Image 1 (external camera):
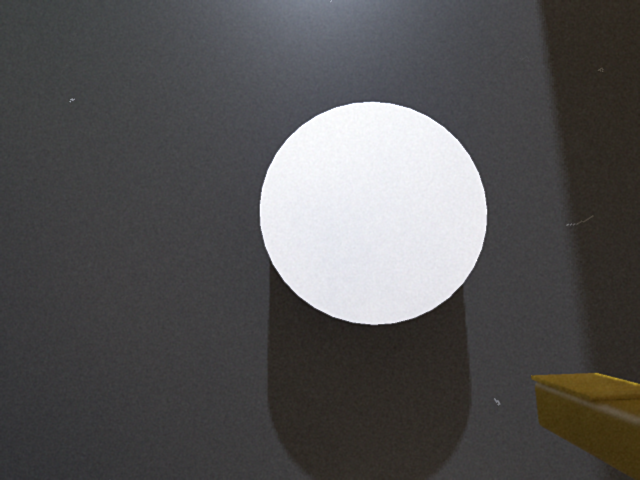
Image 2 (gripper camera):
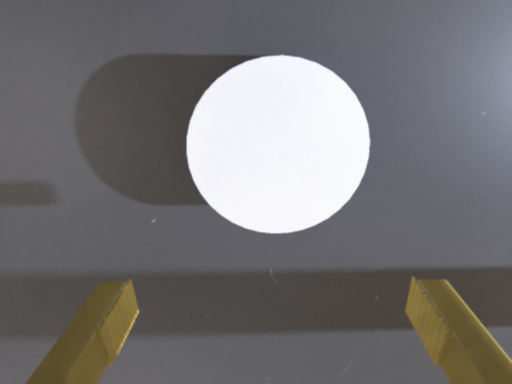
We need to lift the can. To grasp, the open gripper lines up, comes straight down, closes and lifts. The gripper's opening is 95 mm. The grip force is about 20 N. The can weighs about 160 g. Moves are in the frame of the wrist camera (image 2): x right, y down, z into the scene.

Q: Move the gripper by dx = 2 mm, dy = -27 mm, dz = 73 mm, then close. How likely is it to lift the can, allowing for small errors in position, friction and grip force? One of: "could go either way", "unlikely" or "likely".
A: unlikely

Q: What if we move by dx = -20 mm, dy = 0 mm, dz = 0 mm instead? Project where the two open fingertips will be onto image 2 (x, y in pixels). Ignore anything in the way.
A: (80, 295) and (351, 294)

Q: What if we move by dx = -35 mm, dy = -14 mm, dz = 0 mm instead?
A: (38, 256) and (307, 254)

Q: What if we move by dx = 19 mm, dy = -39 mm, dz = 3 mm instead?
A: (190, 185) and (457, 181)

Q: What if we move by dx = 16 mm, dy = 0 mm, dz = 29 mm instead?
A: (197, 273) and (413, 272)

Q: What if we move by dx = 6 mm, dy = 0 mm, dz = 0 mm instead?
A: (151, 295) and (425, 294)

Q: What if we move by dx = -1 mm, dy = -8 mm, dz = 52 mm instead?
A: (172, 246) and (357, 244)

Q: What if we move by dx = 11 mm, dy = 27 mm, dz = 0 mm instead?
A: (166, 370) and (440, 372)
